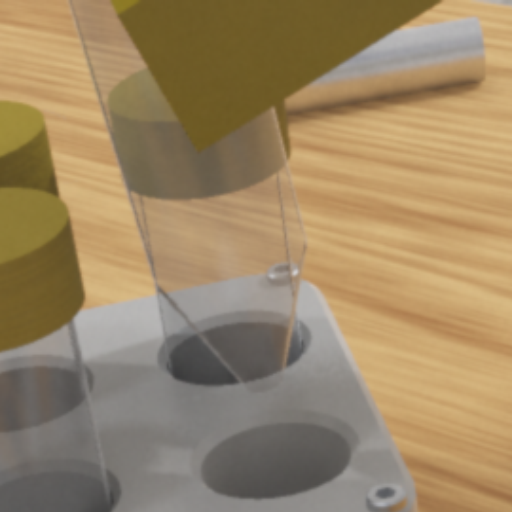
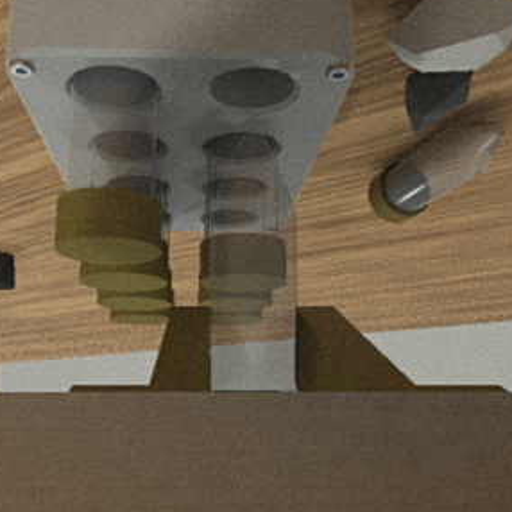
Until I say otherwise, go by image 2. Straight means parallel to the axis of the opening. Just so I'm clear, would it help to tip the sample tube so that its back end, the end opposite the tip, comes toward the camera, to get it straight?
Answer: Yes
